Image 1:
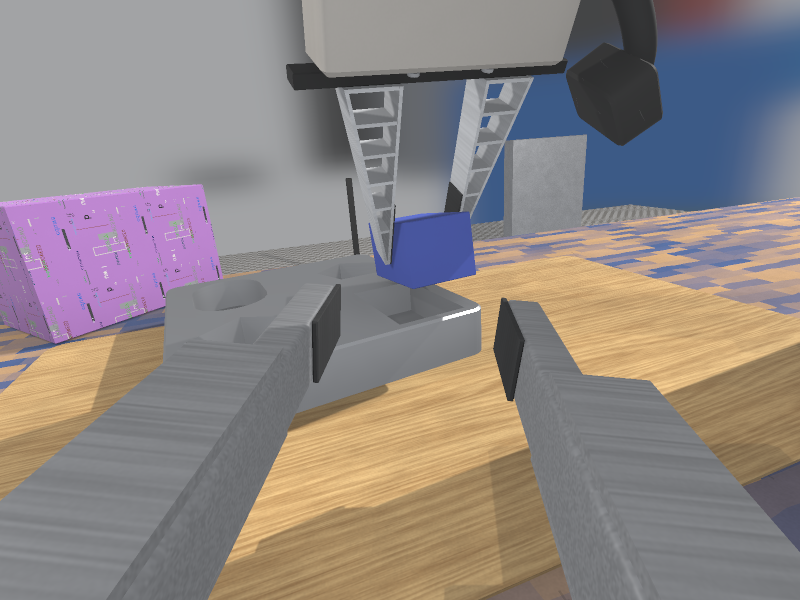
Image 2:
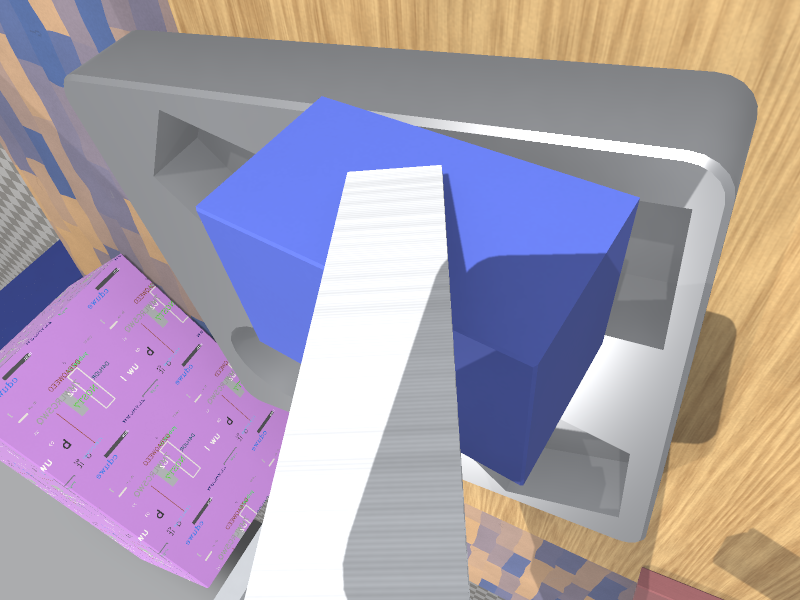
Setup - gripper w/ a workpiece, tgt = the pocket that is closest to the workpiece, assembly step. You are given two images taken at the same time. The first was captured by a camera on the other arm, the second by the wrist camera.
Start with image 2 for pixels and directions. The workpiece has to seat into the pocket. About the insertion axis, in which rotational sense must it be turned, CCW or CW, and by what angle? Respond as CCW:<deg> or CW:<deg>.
CCW:5.8
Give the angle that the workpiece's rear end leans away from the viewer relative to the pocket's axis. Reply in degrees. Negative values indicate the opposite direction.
+4.2
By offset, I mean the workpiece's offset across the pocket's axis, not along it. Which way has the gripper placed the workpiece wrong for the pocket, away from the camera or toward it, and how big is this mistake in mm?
Toward the camera, 12 mm.
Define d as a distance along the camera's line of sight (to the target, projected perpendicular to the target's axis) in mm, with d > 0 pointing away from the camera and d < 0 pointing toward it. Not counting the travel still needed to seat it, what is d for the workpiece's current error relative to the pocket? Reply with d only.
-12
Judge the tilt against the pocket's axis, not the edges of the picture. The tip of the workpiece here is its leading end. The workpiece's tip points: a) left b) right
b
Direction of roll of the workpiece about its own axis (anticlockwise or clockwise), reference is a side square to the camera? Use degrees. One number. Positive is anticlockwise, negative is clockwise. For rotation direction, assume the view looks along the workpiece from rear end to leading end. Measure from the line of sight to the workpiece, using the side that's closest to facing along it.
+27.8
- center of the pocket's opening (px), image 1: (405, 300)
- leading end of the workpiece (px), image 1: (422, 275)
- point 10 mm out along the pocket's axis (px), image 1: (404, 283)
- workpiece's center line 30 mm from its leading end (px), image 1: (415, 224)
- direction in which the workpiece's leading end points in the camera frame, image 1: [0.15, 0.96, 0.24]
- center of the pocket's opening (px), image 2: (523, 255)
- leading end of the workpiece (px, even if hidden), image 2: (465, 220)
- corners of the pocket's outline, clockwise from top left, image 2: (381, 159), (692, 209), (663, 350), (411, 285)
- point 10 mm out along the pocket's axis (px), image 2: (506, 288)
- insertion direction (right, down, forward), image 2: [0.46, -0.70, 0.55]
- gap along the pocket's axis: 10 mm
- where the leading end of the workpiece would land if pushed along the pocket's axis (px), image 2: (486, 188)
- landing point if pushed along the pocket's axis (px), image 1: (423, 291)
